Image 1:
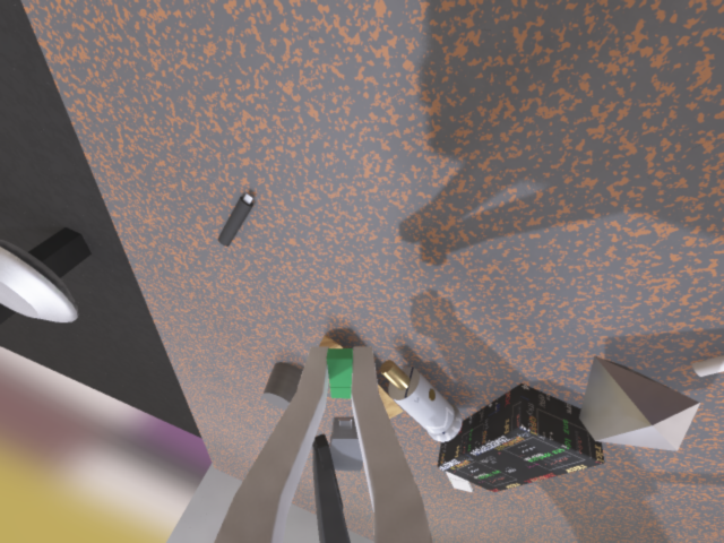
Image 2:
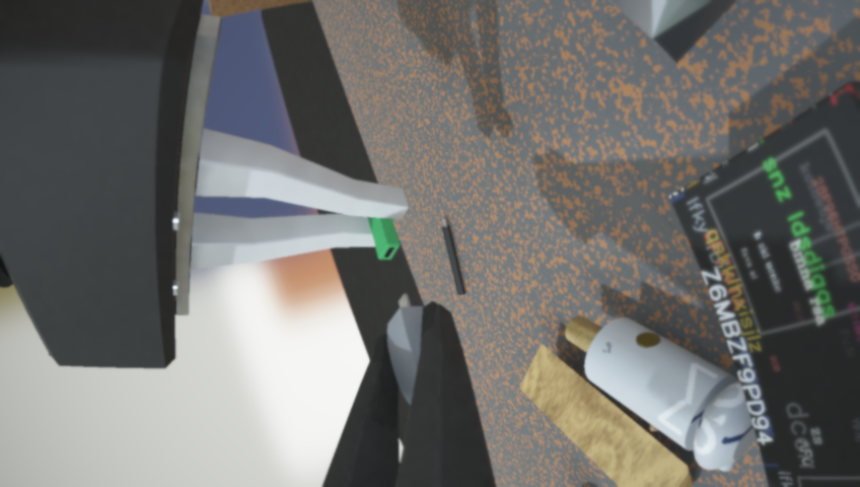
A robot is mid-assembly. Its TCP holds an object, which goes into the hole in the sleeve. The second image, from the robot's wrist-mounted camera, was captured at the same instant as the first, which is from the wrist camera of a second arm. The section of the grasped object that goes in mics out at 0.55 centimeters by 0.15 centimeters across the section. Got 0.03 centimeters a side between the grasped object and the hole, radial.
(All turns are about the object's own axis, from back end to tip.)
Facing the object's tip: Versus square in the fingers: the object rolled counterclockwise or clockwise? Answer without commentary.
Clockwise

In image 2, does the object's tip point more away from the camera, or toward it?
Away

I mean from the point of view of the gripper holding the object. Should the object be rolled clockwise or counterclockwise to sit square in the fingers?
Clockwise
